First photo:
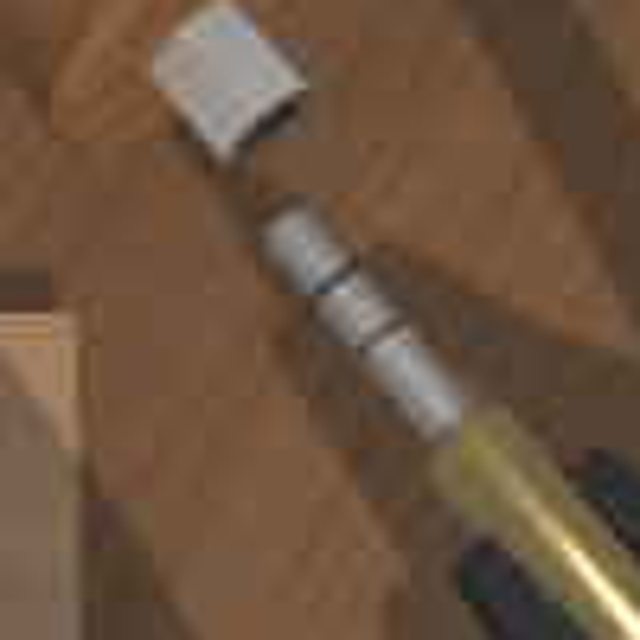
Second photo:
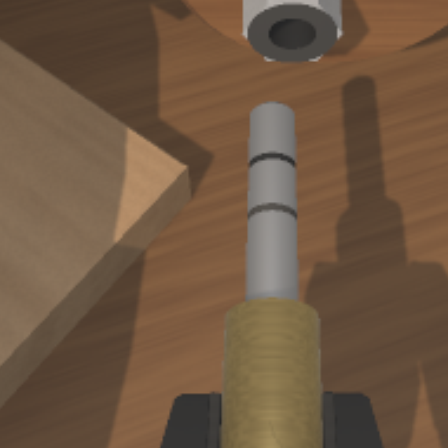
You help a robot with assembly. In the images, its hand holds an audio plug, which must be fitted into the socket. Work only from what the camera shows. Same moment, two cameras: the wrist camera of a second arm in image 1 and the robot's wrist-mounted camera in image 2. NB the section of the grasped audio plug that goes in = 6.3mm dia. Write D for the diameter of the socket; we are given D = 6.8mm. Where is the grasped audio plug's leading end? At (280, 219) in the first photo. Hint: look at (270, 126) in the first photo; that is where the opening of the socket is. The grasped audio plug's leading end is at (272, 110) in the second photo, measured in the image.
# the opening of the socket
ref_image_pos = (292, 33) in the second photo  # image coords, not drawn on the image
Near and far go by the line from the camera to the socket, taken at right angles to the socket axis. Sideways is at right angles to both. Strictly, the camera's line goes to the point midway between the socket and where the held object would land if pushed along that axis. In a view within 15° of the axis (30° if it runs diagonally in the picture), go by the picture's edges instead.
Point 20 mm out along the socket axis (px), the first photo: (390, 266)
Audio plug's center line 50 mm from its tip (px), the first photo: (594, 594)
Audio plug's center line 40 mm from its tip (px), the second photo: (271, 407)
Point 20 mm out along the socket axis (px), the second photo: (294, 155)
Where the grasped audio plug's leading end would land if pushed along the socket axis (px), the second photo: (272, 71)
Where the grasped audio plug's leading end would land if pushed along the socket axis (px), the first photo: (240, 171)

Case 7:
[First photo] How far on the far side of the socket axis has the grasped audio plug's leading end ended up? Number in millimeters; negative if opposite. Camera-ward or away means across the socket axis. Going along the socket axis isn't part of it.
6.6

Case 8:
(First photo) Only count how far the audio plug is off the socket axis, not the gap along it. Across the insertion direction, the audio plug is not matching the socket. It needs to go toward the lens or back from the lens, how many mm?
Toward the lens, 6.6 mm.

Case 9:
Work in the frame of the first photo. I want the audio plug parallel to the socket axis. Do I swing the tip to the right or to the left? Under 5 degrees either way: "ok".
ok

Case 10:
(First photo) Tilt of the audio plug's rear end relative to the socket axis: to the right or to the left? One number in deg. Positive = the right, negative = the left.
0
